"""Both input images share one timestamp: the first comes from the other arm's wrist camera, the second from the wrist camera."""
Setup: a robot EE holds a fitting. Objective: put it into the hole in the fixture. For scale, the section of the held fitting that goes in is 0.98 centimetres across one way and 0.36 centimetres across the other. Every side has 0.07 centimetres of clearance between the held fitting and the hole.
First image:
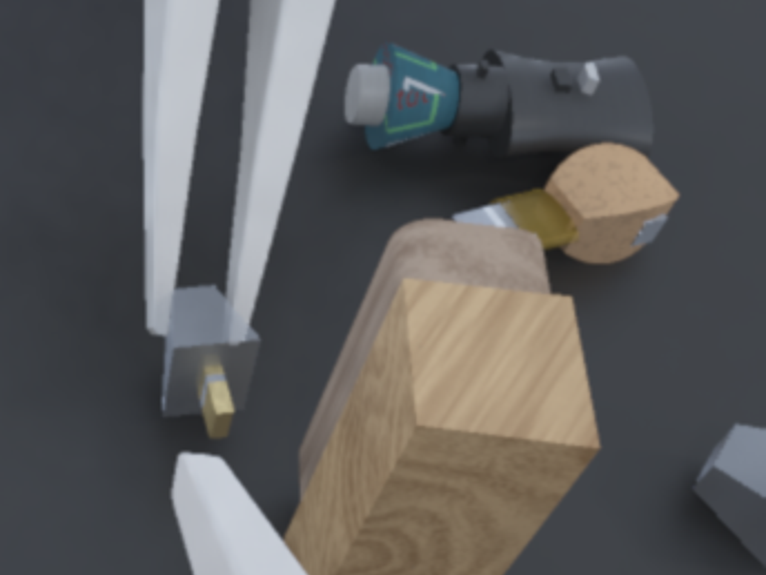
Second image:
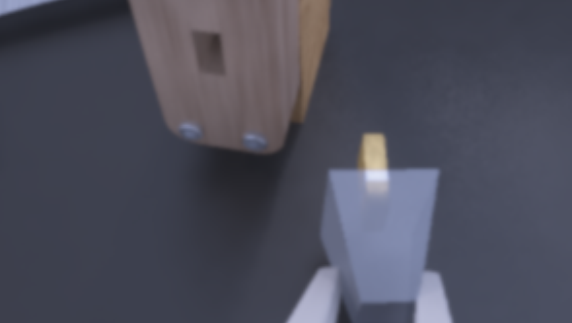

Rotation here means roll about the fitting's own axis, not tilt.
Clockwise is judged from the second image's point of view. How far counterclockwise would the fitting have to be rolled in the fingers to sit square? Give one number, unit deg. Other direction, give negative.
10
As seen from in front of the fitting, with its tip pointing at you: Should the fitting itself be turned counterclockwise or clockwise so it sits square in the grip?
clockwise
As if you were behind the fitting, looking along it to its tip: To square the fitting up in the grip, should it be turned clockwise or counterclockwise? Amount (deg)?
10° counterclockwise
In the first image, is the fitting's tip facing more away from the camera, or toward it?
toward
